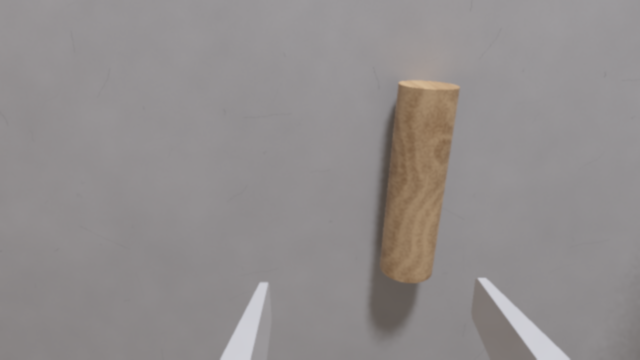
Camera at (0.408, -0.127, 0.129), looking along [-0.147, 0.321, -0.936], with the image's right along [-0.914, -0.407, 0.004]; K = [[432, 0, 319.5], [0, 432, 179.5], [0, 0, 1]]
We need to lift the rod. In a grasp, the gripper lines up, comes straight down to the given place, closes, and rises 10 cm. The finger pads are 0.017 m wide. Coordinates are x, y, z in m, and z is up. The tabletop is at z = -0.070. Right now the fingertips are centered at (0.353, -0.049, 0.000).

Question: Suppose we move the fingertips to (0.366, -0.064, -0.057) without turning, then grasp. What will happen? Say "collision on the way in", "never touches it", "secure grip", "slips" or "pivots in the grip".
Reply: collision on the way in

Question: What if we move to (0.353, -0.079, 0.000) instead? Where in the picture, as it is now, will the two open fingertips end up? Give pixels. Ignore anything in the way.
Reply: (304, 230) and (520, 225)

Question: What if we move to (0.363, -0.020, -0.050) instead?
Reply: (239, 275) and (388, 272)

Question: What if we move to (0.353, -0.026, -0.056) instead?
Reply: (264, 266) and (410, 263)

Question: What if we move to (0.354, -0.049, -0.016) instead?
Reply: (271, 273) and (456, 269)

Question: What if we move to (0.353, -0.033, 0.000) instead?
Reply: (254, 333) and (450, 329)

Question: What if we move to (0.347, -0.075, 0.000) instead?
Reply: (315, 247) and (528, 242)
